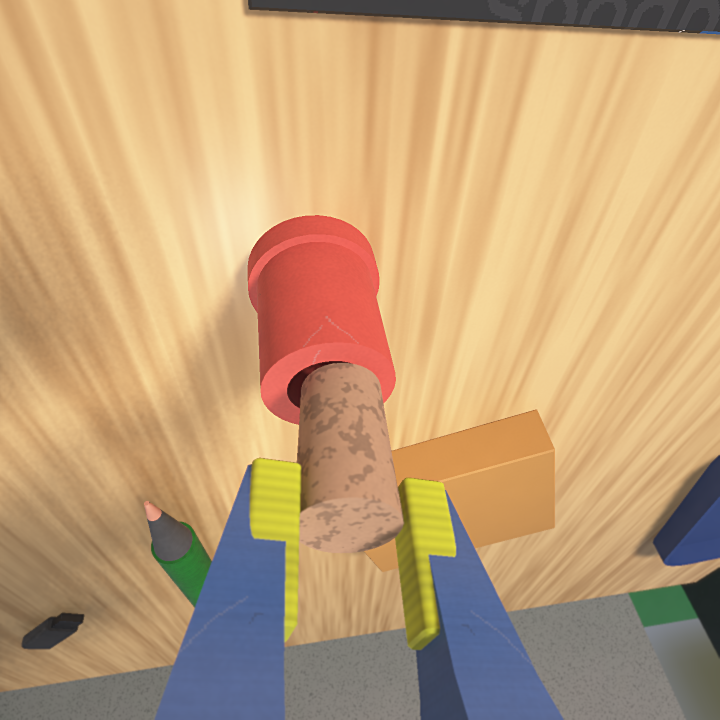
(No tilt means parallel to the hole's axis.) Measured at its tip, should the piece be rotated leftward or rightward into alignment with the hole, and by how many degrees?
Leftward, 5°
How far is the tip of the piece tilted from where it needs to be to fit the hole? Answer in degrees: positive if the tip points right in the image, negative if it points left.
+5°
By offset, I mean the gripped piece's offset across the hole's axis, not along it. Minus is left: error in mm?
2 mm
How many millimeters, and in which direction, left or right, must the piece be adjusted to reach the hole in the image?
2 mm, left
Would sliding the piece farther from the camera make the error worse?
No
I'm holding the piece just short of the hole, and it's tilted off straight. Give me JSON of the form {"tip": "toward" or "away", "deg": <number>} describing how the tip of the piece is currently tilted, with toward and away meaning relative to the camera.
{"tip": "away", "deg": 6}
